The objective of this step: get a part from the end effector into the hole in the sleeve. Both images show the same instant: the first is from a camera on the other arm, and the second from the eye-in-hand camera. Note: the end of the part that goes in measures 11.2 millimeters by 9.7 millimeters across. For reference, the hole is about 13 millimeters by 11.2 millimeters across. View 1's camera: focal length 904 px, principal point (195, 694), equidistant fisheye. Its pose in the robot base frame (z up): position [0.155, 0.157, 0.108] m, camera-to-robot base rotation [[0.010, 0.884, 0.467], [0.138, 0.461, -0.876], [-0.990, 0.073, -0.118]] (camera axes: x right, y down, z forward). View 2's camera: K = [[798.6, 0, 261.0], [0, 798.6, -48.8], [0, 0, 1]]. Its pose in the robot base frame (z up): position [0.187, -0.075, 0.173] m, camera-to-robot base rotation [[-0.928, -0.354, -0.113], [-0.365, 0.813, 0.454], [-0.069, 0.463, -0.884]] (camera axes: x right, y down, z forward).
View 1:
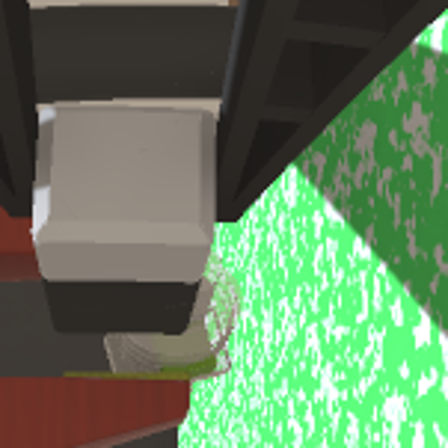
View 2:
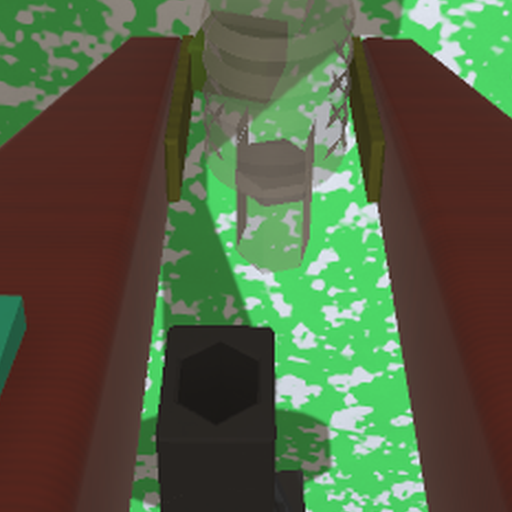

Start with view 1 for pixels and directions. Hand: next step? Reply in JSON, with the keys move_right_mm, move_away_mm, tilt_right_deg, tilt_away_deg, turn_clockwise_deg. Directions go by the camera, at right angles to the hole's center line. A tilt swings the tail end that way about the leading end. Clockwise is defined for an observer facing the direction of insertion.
{"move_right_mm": -9.4, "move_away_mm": -8.8, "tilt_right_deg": 0, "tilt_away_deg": 0, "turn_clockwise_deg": -17}
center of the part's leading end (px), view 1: (188, 266)
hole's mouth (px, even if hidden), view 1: (121, 278)
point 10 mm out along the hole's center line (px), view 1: (121, 300)
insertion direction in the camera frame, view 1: [0.09, 0.12, -0.99]
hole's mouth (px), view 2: (218, 377)
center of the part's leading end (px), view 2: (273, 246)
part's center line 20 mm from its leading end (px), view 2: (275, 138)
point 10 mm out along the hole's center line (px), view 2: (217, 329)
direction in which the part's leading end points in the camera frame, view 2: [-0.01, 0.90, 0.43]
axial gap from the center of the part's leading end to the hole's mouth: 14.8 mm
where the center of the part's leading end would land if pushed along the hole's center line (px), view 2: (271, 317)
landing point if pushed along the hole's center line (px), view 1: (197, 230)

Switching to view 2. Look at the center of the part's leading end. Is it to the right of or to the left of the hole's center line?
right

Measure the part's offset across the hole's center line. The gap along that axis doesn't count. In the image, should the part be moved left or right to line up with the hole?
Left
